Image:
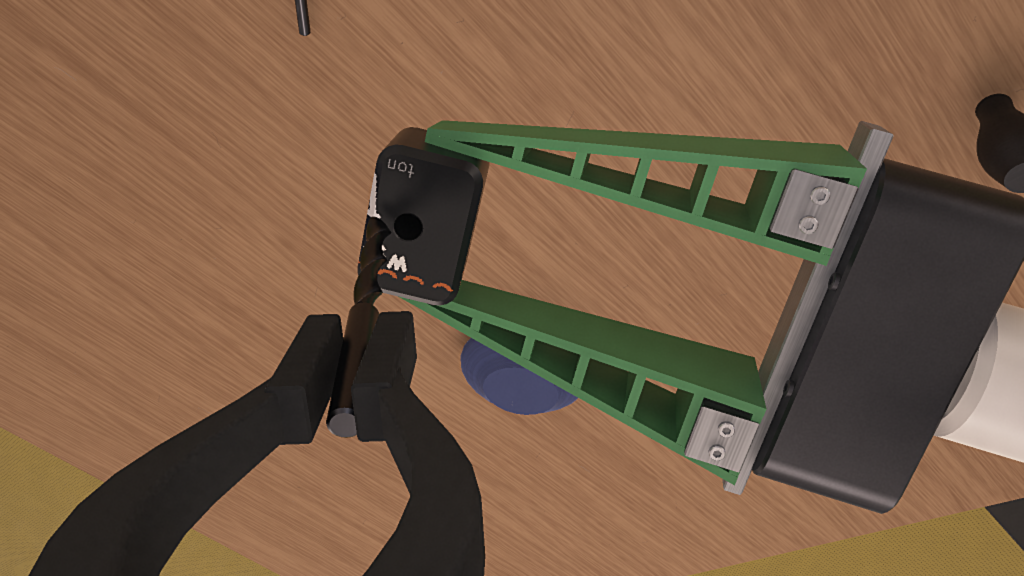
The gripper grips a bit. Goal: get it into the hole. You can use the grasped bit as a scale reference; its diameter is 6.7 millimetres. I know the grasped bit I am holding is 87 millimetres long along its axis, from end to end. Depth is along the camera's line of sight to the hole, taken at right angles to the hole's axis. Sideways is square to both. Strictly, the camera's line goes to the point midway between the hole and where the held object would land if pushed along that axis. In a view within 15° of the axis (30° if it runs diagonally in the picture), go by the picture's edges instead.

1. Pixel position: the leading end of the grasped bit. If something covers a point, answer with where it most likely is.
(379, 225)
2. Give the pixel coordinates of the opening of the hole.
(407, 227)
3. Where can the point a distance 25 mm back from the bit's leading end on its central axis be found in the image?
(372, 266)
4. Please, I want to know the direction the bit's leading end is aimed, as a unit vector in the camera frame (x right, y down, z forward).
[-0.07, -0.47, 0.88]
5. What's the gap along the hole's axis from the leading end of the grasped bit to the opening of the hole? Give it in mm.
7 mm
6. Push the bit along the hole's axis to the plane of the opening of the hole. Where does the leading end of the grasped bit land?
(384, 218)
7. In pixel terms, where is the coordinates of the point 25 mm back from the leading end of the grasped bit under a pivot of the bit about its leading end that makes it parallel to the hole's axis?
(359, 256)
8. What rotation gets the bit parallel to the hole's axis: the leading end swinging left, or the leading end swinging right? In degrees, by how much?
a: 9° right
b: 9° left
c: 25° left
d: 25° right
a
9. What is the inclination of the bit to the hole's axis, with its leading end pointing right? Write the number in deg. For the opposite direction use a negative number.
-9
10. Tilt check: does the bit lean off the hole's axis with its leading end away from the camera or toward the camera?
toward
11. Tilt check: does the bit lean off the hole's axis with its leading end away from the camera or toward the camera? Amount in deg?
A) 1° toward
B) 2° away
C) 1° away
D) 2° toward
D
